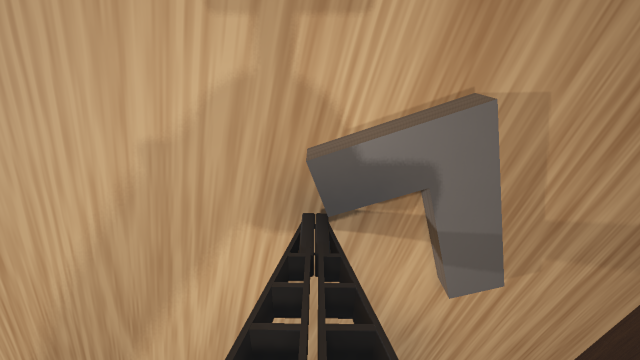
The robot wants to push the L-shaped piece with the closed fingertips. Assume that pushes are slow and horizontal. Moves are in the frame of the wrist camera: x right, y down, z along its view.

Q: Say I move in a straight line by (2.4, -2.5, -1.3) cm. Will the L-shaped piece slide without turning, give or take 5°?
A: No

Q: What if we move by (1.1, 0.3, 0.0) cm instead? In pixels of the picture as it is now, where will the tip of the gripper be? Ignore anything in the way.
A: (337, 230)

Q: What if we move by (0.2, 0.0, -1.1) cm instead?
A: (318, 227)
